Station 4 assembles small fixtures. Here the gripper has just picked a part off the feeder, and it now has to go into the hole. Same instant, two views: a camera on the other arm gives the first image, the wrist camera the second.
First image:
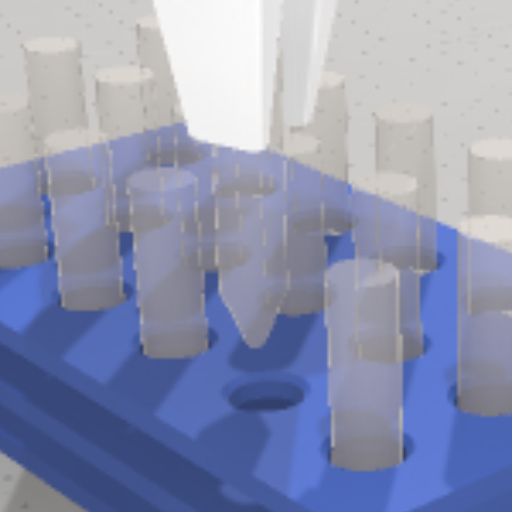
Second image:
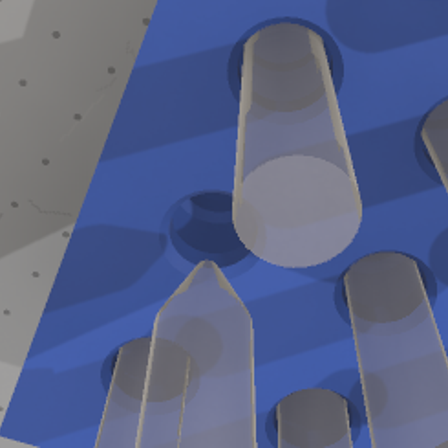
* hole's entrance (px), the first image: (266, 390)
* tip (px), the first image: (255, 344)
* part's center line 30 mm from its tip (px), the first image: (249, 189)
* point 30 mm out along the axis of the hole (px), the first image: (257, 241)
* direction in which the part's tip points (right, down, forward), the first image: [-0.05, 0.91, 0.40]
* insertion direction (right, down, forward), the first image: [-0.03, 0.90, 0.44]
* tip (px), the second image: (207, 269)
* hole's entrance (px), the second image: (212, 236)
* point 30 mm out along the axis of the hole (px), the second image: (193, 405)
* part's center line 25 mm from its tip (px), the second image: (197, 429)
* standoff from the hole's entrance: 9.4 mm
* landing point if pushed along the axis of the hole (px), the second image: (211, 228)
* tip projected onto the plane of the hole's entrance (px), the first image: (258, 389)
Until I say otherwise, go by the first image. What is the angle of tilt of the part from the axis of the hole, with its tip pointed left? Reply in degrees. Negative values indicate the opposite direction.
+1.1
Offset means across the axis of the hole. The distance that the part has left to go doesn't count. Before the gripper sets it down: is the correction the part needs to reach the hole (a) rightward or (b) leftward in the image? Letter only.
a
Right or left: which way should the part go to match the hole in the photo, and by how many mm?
Right, 1.4 mm
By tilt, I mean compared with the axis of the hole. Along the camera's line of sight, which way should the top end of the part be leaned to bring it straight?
Toward the camera
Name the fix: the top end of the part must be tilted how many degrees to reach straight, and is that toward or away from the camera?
1.9 degrees toward the camera
